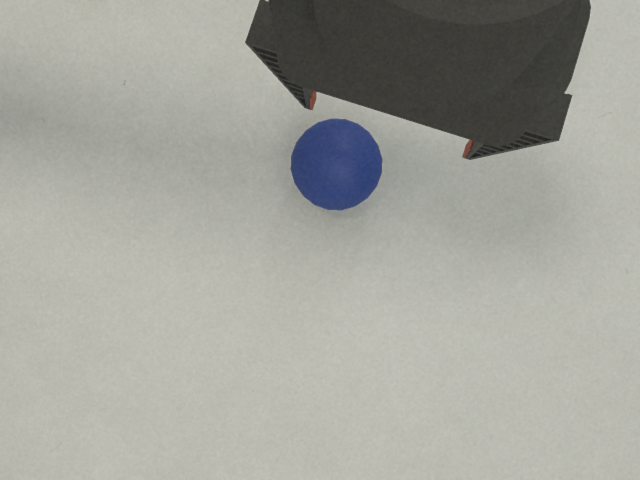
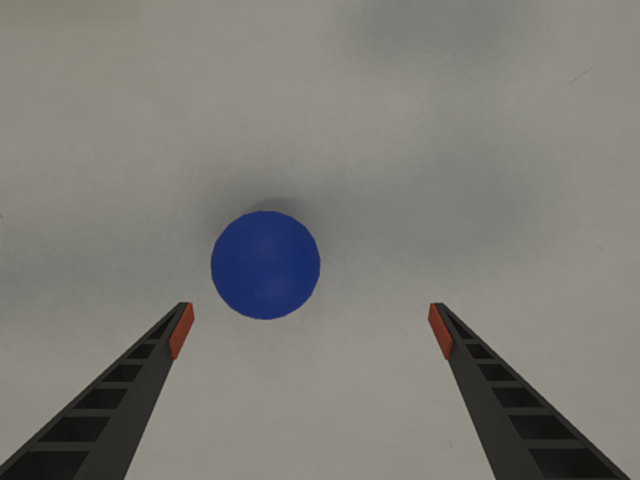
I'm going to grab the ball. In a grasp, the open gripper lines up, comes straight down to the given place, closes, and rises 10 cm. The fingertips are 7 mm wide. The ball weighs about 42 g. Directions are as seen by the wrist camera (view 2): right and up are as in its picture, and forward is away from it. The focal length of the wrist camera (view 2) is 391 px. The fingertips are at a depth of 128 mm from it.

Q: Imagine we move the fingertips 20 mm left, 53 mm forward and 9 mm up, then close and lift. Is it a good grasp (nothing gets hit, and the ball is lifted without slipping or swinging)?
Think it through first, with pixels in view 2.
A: Open fingertips: (187, 271) and (354, 271)
Their height above the table: 30 mm
Way in: clear.
The fingers overlap it by 21 mm from their tips.
Width at the pads: 49 mm
Once gripped, the pads press on it about 10° from head-on.
Weight: about 42 g
Center of mass: (266, 264), 1 mm horizontally from the middle of where it's gripped
The pads can hold that.
Answer: Yes

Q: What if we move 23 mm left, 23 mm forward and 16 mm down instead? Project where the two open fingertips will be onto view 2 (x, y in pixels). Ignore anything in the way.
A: (154, 342) and (353, 342)

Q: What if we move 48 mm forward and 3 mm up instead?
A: (228, 285) and (399, 285)
